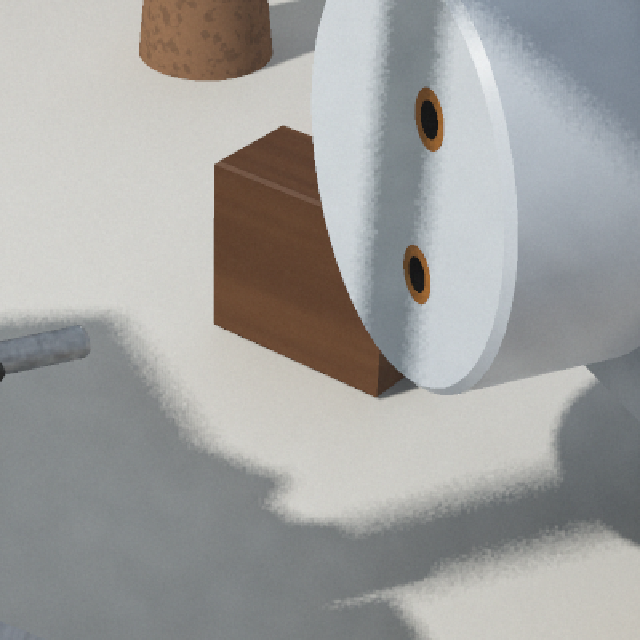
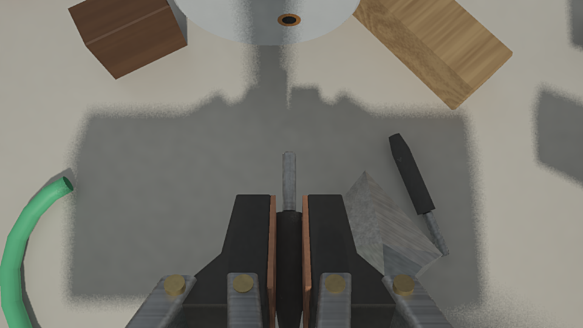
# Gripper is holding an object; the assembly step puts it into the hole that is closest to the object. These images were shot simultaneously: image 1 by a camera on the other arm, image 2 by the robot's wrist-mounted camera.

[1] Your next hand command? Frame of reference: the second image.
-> It's lined up and straight, so push it straight in.
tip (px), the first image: [86, 340]
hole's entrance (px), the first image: [417, 274]
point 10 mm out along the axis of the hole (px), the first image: [345, 289]
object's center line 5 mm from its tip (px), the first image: [46, 348]
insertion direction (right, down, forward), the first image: [0.92, -0.24, 0.30]
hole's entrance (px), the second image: [289, 20]
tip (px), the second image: [289, 152]
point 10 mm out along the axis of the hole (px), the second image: [289, 48]
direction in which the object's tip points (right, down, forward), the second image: [0.00, -0.97, 0.24]
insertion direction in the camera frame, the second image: [0.00, -0.97, 0.24]
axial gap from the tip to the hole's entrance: 44 mm
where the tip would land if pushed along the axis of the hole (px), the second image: [289, 19]
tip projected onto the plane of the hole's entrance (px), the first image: [417, 272]
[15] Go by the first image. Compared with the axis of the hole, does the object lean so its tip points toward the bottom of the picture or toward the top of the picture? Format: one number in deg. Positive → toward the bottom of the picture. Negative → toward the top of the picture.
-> -0.2
